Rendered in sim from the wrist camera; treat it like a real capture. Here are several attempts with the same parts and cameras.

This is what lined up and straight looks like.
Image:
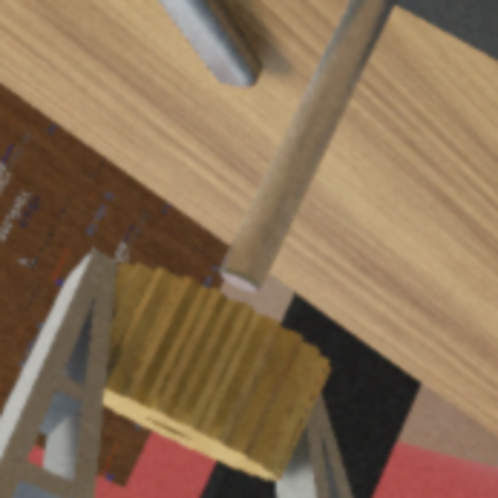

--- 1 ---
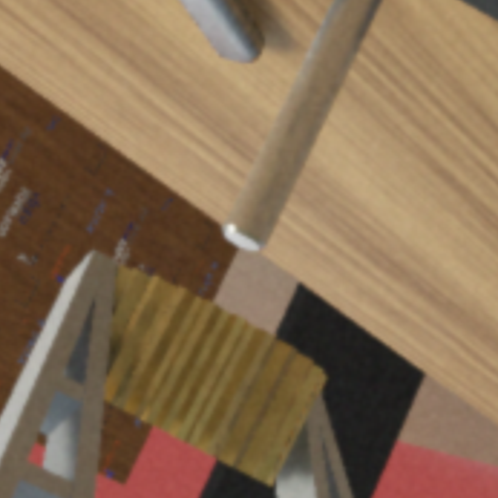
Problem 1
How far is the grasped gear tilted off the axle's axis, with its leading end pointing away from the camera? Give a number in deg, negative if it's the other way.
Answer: -5
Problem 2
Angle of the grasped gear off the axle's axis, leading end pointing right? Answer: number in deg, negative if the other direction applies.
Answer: +2
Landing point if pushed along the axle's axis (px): [252, 253]

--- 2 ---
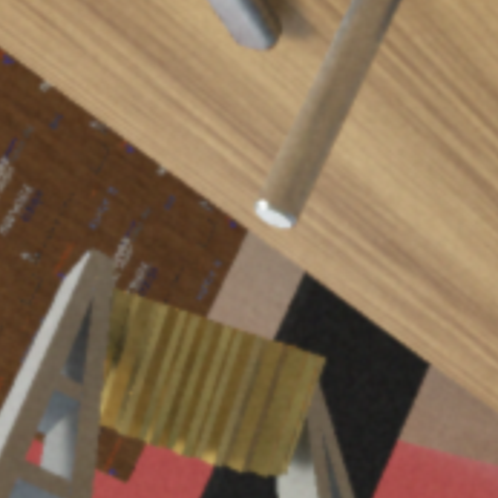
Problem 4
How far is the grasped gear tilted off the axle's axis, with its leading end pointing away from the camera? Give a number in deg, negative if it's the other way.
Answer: -12
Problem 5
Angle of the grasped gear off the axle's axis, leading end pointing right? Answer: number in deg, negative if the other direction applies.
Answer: -7
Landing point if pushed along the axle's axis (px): [259, 219]

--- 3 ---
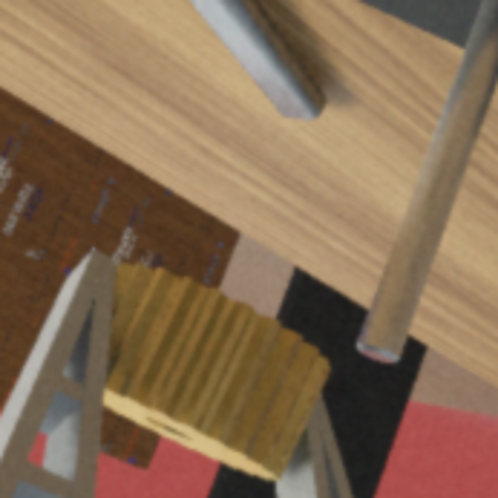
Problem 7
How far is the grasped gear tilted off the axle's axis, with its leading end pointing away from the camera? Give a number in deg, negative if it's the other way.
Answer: +2
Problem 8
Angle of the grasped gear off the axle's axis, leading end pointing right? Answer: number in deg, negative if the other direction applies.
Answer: +4
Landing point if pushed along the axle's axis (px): [233, 287]

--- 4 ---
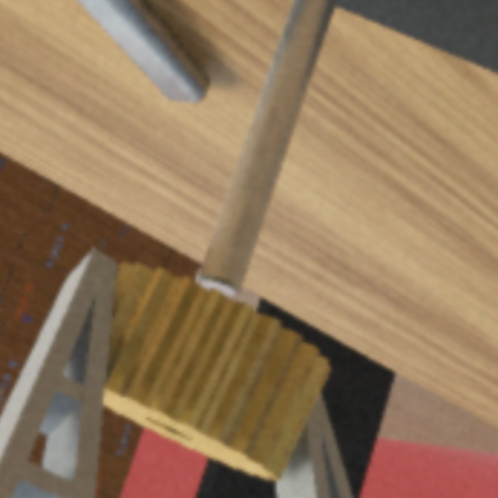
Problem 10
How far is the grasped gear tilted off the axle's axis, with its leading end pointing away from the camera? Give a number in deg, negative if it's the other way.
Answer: -2
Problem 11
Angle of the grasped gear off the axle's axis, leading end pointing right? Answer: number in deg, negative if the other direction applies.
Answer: +7
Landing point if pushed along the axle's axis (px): [232, 285]

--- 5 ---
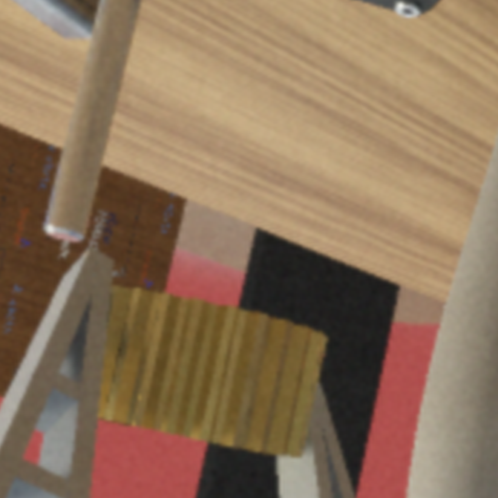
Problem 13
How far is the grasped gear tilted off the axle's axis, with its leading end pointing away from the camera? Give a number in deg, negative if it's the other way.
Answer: -2
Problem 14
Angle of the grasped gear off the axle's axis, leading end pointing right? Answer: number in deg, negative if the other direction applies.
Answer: -1
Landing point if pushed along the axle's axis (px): [222, 249]

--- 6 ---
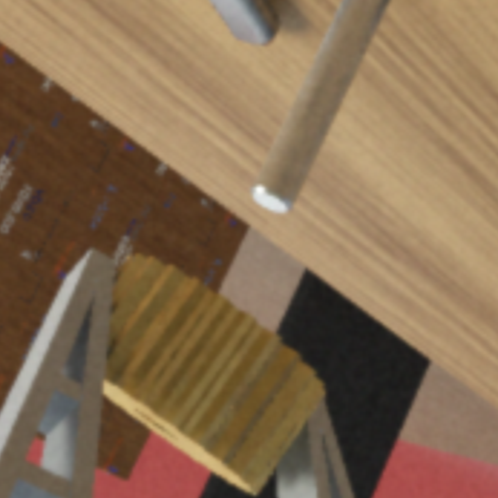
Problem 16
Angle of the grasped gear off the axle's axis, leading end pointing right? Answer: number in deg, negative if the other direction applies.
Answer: +10
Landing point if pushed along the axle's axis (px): [282, 208]

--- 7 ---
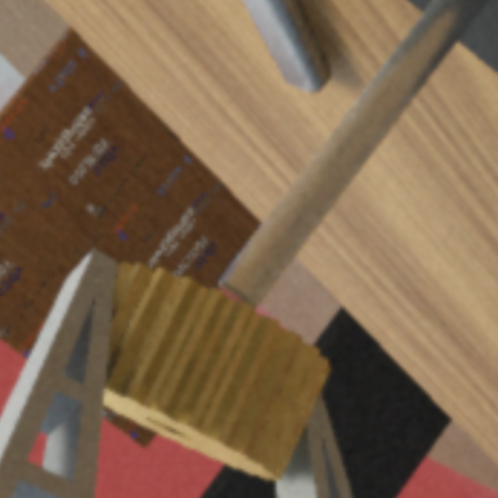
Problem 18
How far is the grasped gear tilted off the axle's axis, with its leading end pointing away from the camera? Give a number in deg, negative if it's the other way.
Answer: +3
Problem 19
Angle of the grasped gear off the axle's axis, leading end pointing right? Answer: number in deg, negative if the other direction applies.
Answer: -11
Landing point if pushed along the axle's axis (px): [236, 299]
